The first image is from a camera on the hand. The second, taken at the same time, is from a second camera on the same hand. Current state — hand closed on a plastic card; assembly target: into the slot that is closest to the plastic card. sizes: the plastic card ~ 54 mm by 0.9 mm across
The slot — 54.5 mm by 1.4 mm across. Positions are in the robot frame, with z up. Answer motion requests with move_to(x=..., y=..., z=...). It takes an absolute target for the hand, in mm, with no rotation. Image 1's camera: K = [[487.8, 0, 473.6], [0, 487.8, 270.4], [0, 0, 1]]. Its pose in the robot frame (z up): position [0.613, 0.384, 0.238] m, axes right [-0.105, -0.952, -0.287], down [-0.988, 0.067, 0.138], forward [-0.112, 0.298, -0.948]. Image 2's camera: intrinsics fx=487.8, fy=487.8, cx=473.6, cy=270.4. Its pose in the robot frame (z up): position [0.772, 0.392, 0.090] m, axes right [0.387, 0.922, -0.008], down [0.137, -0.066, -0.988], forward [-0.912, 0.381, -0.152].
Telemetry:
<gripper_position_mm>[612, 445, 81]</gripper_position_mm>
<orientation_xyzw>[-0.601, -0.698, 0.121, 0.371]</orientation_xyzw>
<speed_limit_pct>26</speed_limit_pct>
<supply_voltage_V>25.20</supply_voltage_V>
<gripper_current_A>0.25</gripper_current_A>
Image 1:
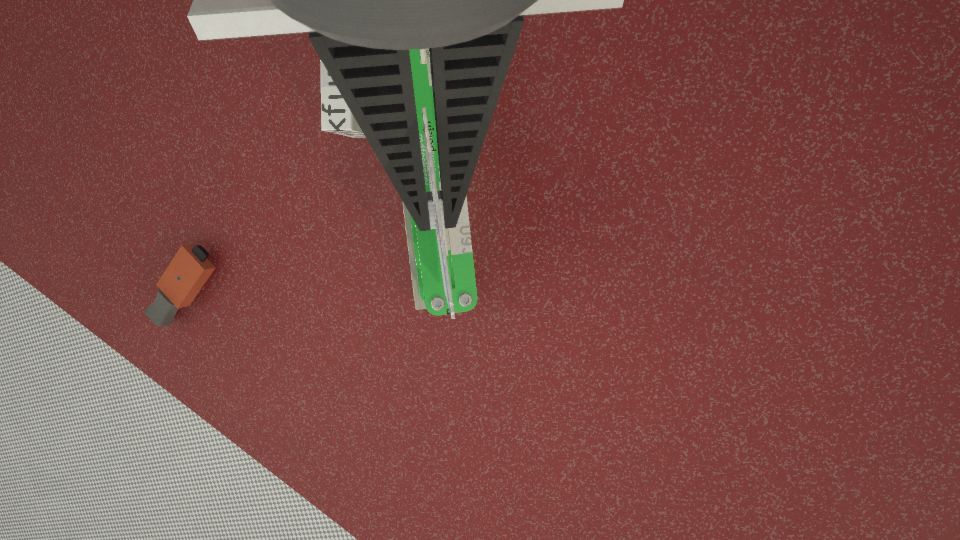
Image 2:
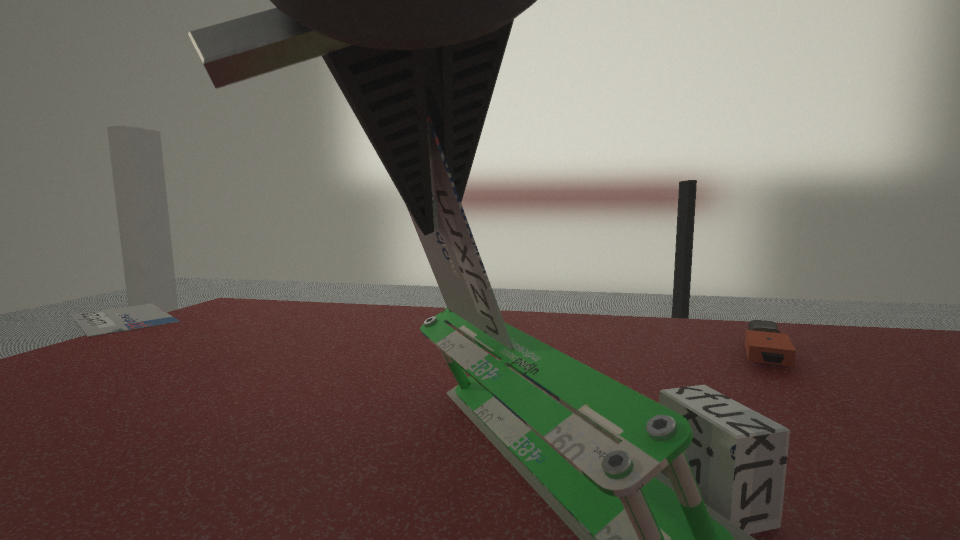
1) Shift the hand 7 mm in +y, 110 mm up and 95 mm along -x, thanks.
move_to(x=517, y=452, z=191)
